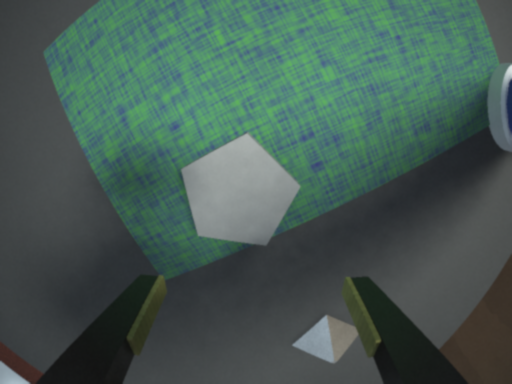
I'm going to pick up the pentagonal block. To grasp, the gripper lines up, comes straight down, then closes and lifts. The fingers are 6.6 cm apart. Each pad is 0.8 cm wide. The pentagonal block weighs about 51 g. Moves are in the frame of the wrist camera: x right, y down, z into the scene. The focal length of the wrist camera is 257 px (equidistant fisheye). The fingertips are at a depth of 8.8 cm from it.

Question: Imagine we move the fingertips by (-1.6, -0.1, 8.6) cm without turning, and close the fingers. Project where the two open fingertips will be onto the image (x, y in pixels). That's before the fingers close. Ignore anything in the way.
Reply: (185, 239) and (280, 241)

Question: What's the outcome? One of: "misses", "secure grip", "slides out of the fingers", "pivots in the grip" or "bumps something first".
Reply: misses

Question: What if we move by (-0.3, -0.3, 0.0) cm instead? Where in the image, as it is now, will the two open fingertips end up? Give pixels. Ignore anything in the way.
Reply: (158, 274) and (336, 276)

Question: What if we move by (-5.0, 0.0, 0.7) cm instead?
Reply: (74, 266) and (211, 281)
